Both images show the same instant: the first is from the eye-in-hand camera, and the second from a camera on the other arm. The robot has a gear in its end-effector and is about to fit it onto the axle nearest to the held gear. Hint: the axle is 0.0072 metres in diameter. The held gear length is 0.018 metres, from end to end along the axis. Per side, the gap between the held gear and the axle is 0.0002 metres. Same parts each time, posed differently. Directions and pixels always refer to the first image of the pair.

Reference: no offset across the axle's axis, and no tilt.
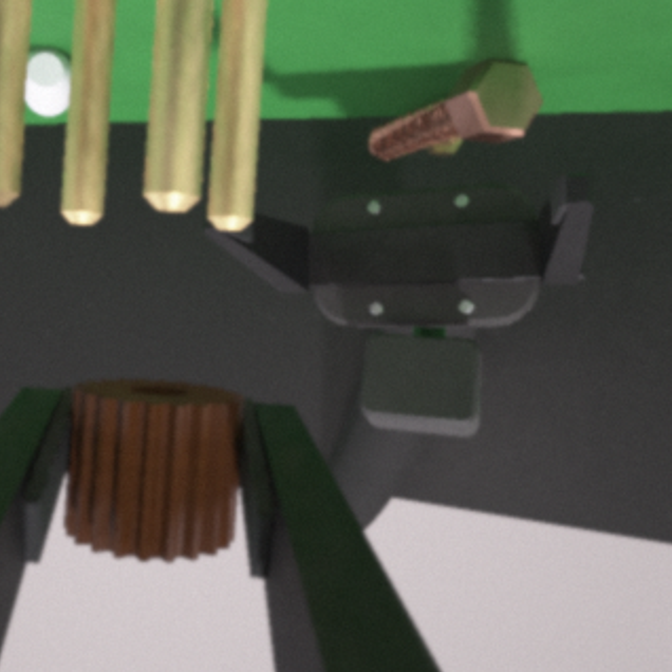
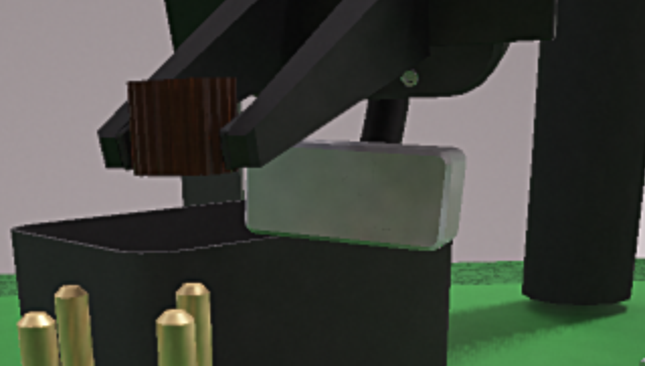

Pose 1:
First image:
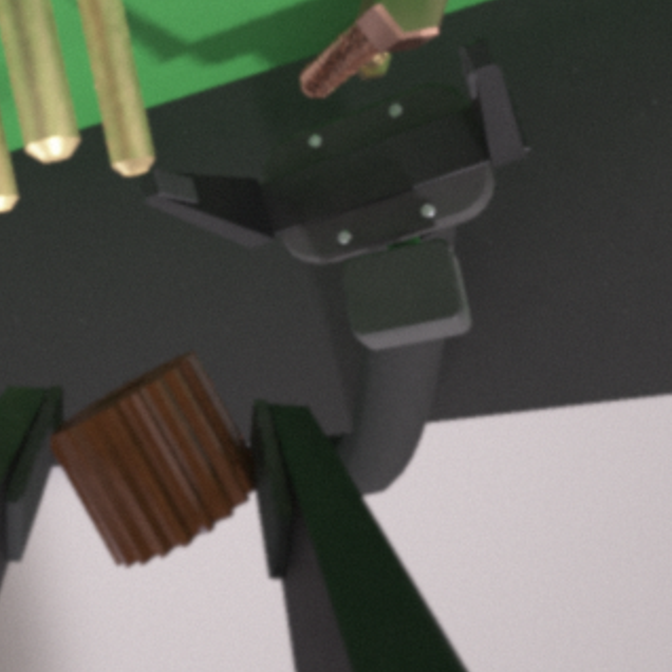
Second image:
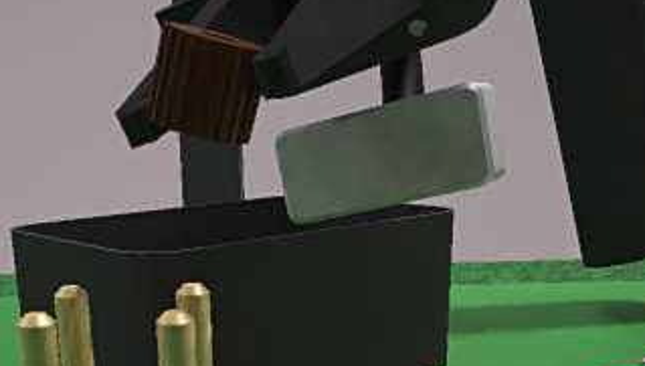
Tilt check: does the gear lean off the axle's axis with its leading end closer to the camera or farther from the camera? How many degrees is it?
Farther, 2.4°
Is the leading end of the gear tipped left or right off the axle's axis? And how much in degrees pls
Left, 17.4°
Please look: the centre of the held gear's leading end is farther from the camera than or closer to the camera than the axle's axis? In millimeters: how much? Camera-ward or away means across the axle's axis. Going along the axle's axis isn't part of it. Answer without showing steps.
Closer, 2.2 mm
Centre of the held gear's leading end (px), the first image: [120, 393]
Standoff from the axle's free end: 31.8 mm

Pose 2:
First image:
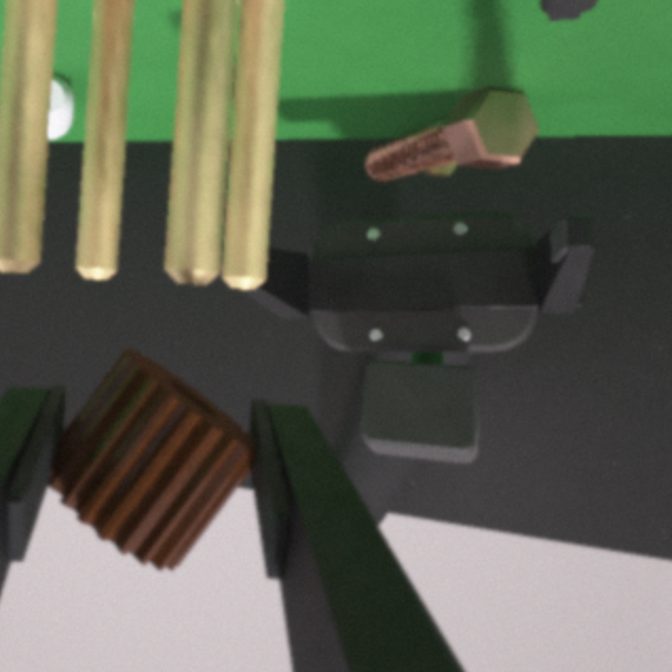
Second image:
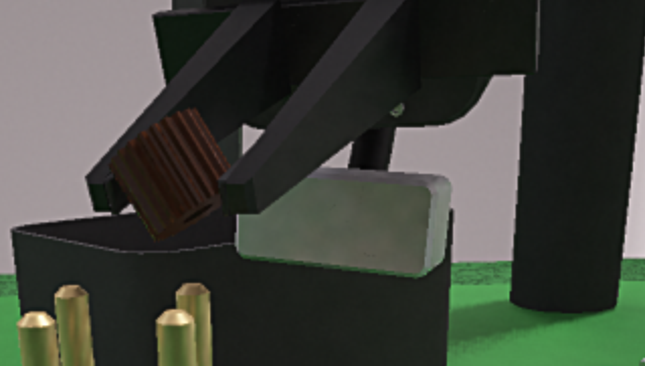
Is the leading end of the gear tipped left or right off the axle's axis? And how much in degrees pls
Right, 32.7°
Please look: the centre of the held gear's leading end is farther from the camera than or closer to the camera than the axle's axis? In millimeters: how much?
Closer, 1.8 mm
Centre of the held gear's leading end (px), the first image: [194, 399]
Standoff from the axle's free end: 14.8 mm

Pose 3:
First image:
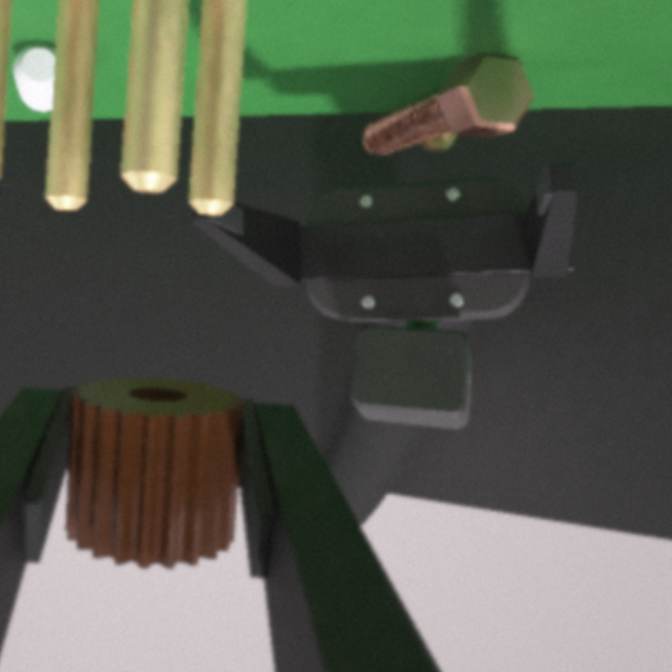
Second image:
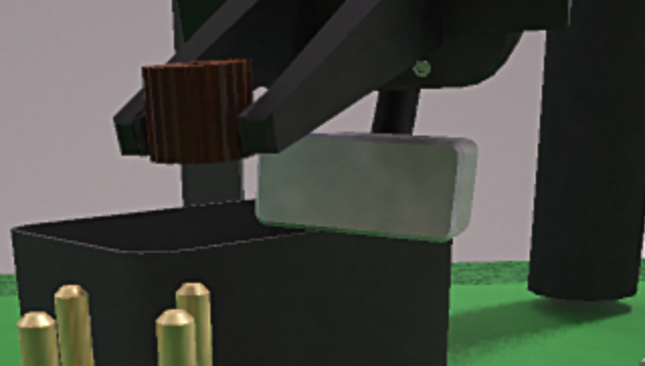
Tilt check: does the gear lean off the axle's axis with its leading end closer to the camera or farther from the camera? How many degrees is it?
Closer, 4.2°
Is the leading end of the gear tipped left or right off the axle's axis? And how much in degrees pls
Left, 0.7°
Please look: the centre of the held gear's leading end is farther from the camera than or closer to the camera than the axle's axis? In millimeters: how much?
Closer, 1.9 mm
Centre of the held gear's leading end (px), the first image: [157, 394]
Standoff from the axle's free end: 26.2 mm

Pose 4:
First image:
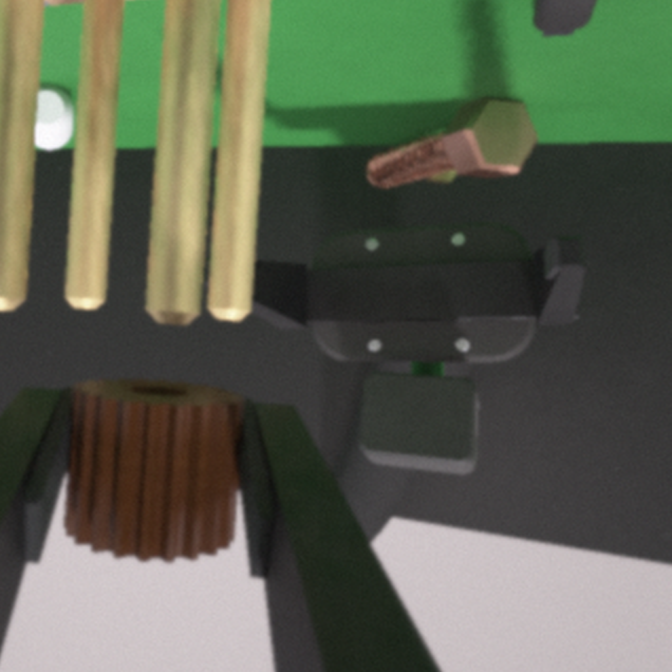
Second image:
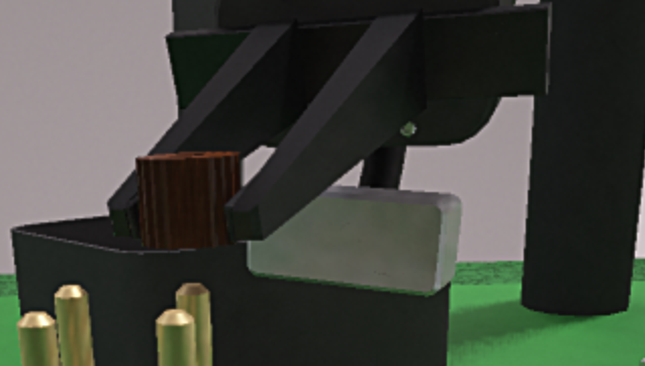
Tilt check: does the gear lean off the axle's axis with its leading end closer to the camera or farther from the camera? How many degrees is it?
Closer, 0.2°
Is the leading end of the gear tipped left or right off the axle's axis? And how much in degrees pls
Right, 0.2°
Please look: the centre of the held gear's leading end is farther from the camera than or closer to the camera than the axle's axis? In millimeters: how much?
Closer, 3.4 mm
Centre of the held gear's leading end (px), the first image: [158, 390]
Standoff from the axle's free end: 8.6 mm

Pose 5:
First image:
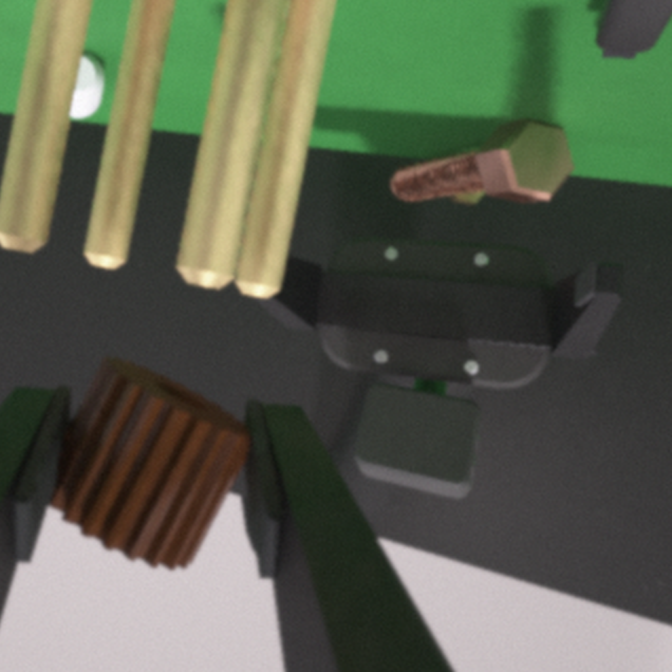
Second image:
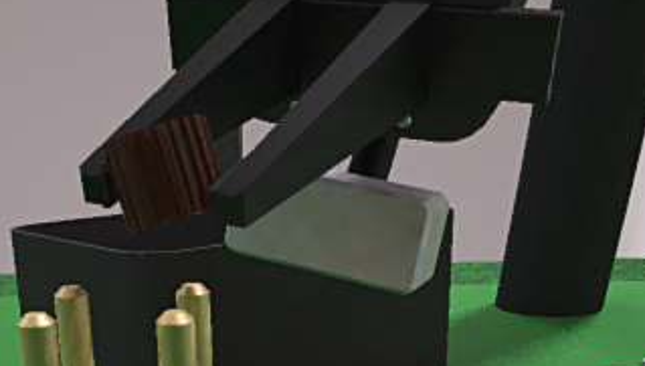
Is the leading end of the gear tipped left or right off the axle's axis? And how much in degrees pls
Right, 16.2°
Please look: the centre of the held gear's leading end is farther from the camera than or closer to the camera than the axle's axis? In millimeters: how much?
Farther, 3.8 mm
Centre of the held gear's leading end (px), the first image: [180, 395]
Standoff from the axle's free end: 14.4 mm
